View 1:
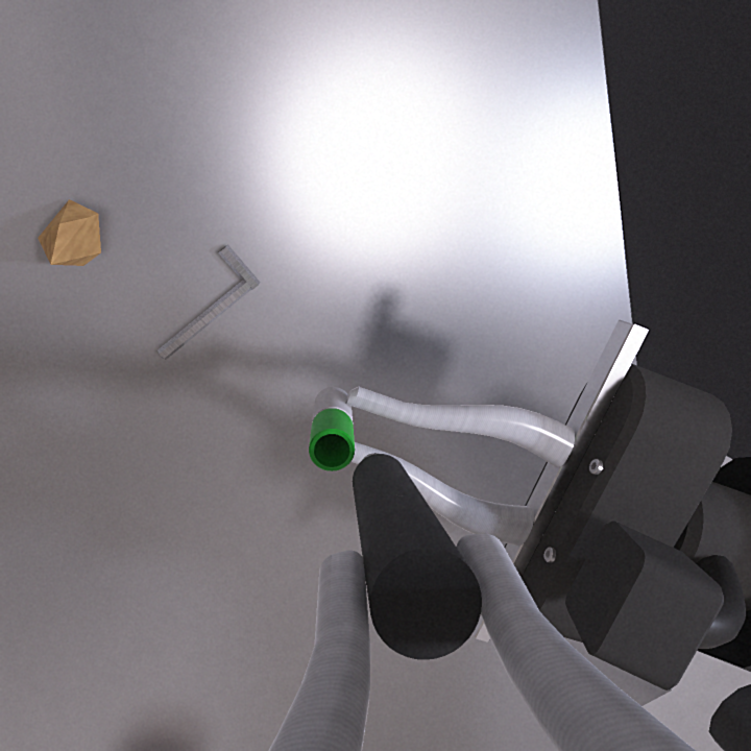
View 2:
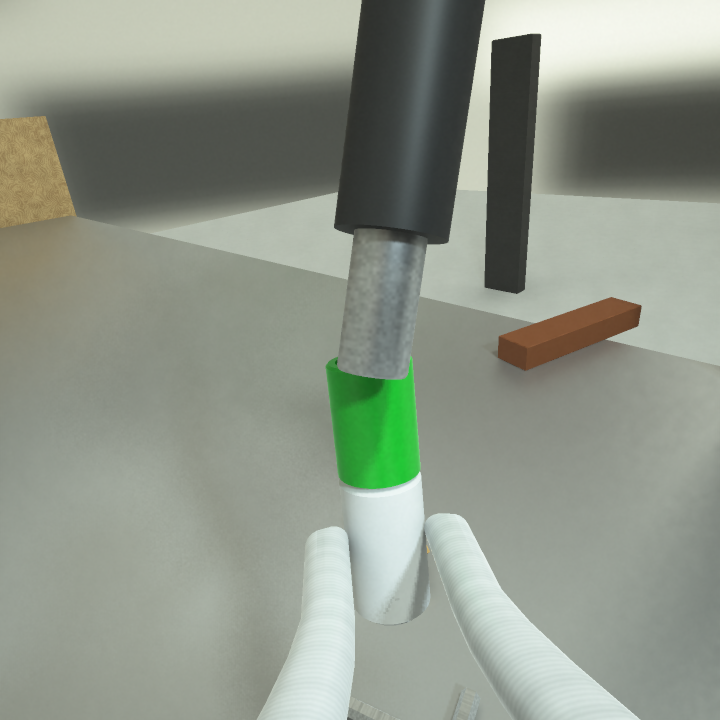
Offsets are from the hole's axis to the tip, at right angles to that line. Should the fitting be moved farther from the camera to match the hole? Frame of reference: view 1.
No
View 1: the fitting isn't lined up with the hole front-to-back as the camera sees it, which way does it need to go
forward, toward the camera
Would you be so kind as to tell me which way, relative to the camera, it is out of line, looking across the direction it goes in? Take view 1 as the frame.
Away from the camera
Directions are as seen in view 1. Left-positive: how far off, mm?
-11.7 mm
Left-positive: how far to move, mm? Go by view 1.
11.7 mm
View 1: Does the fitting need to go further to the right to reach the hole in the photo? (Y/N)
N
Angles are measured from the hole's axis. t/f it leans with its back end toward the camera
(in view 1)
true
